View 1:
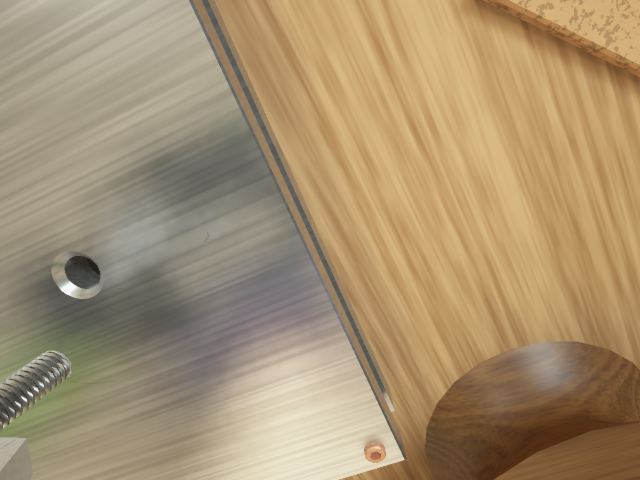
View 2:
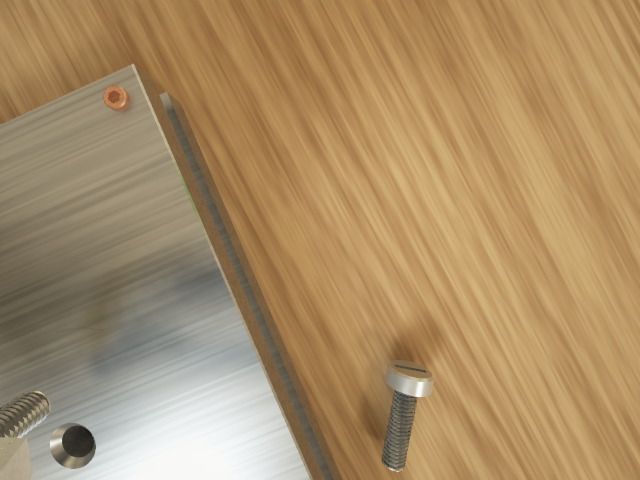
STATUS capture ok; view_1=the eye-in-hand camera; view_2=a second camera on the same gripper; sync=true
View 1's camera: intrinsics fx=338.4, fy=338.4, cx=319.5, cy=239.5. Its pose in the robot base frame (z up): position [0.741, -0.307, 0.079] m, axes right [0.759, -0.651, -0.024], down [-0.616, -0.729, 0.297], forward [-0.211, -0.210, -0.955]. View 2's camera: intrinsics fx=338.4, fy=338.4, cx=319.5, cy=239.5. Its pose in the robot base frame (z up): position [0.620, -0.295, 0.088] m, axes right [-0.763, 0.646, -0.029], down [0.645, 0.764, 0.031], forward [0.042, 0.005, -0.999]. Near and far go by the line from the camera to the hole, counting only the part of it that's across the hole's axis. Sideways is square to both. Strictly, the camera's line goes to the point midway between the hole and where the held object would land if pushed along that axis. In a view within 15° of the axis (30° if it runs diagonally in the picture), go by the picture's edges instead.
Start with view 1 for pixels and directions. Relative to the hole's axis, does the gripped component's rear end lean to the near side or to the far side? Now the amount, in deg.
6° to the far side

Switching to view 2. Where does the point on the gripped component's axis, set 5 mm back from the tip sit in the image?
(12,421)

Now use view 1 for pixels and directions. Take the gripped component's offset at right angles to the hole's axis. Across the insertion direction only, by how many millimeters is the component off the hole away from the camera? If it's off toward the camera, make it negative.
+7.2 mm

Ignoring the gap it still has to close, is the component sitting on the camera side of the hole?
No

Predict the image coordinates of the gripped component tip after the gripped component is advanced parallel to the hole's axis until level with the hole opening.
(91,335)

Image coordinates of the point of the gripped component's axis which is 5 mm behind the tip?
(30,384)

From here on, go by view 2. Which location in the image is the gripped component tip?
(34,405)

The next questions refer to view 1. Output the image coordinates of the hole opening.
(77,275)

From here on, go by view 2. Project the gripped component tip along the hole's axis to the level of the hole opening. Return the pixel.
(71,383)

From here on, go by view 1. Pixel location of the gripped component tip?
(57,364)

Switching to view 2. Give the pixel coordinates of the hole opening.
(72,445)

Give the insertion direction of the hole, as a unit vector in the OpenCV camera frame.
[0.03, -0.03, 1.00]
